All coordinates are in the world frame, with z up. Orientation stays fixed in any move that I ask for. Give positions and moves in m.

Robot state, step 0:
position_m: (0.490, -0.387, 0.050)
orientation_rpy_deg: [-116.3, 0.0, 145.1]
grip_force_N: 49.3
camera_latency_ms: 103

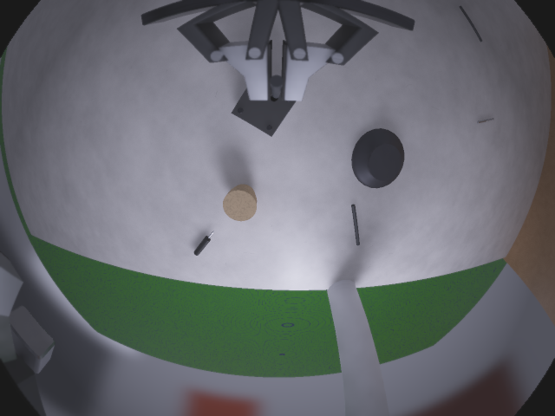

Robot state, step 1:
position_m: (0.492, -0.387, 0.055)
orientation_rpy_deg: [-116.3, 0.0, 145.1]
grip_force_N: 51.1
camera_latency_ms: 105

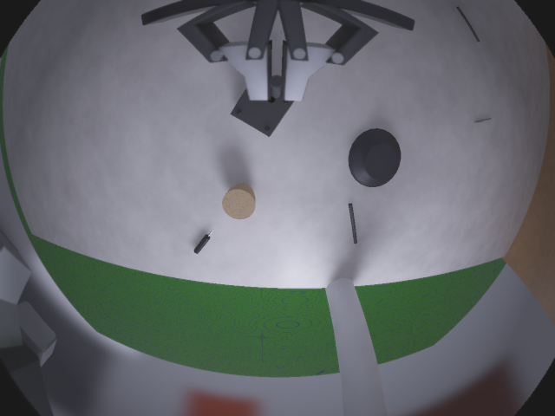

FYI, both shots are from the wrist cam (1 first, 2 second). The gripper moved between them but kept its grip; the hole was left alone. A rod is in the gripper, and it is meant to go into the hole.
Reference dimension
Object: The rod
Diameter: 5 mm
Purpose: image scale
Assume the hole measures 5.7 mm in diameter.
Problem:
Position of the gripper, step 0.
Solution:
(0.490, -0.387, 0.050)

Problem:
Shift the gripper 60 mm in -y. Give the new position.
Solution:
(0.492, -0.447, 0.055)
